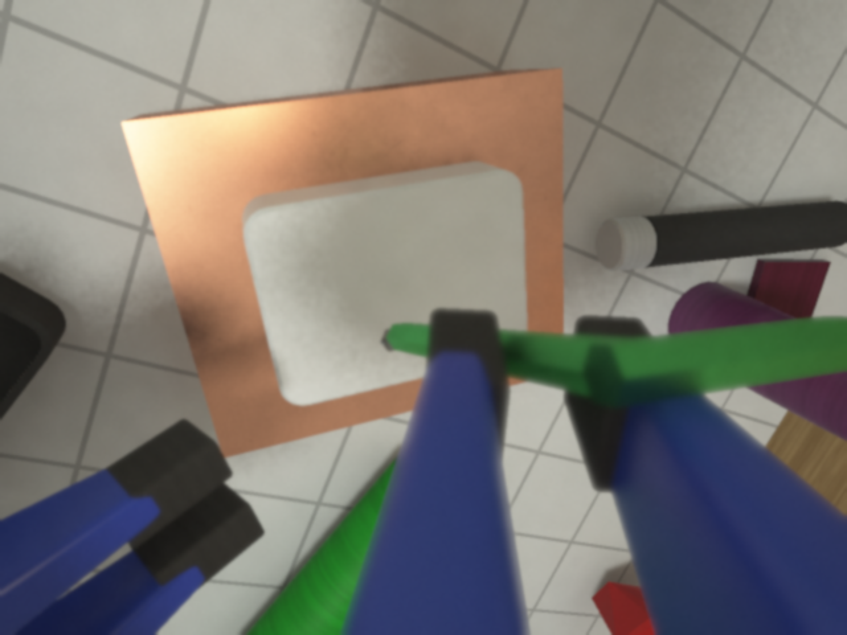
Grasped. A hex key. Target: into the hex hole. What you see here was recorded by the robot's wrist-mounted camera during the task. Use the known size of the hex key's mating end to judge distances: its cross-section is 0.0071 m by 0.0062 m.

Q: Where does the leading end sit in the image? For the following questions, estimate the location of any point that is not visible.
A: [400, 336]
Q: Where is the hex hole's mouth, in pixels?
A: [394, 339]
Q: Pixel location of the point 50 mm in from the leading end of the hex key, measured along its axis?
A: [489, 349]
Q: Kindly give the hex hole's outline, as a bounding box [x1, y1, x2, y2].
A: [380, 326, 407, 351]
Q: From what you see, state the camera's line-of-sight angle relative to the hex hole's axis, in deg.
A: 27 degrees
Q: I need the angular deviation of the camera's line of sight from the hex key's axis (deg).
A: 17 degrees
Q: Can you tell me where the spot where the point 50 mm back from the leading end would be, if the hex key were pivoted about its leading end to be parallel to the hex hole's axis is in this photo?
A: [477, 453]
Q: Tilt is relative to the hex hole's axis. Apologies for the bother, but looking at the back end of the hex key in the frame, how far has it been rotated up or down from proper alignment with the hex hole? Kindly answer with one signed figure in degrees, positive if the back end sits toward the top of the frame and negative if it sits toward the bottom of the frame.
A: +20°
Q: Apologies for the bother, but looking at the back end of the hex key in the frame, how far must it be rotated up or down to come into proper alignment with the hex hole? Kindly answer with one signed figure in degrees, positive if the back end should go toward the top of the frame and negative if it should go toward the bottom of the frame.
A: -20°
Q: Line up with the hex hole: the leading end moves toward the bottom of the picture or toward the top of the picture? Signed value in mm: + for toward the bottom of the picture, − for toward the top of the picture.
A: 5
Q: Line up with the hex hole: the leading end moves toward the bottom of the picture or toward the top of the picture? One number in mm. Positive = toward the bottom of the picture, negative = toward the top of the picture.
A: 5
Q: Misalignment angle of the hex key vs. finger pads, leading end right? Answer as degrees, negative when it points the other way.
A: -20
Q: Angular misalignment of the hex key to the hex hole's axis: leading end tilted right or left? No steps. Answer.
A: left
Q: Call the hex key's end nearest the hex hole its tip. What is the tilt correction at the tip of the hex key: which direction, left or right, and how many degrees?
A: Right, 3°
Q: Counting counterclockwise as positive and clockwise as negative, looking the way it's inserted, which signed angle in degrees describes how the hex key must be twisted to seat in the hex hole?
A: 8°
